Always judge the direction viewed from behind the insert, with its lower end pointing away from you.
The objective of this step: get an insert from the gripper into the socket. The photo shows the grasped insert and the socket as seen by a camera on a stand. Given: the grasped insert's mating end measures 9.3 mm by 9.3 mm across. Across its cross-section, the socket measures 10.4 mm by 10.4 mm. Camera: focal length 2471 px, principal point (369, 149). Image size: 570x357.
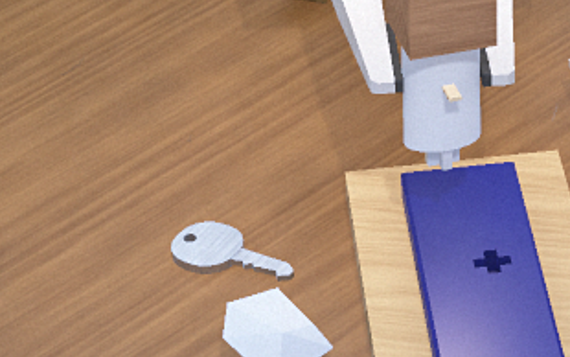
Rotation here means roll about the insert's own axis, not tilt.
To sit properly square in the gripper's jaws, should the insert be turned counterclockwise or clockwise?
Clockwise
